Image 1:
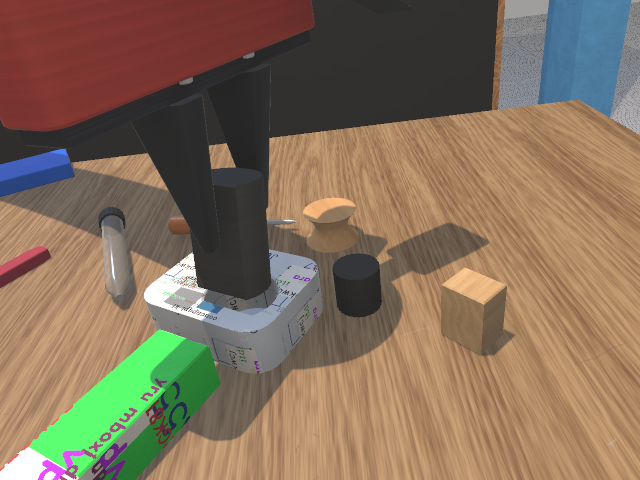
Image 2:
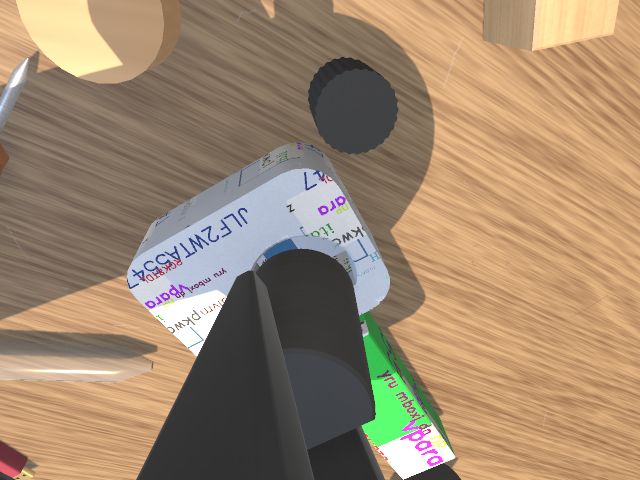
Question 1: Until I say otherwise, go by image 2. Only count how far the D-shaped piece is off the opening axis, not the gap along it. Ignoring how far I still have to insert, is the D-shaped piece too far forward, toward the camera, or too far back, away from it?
It's too far back.
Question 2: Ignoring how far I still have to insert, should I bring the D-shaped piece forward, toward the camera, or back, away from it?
I should bring it forward.
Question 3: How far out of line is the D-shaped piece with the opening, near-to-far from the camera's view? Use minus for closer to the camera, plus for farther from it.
+1 mm
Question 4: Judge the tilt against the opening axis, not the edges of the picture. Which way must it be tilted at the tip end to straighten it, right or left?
left
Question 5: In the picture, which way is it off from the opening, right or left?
left
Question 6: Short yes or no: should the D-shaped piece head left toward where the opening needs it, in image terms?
No
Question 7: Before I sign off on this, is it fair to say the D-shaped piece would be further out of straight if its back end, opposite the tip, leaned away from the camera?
No
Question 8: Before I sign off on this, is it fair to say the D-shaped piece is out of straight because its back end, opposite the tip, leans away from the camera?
No
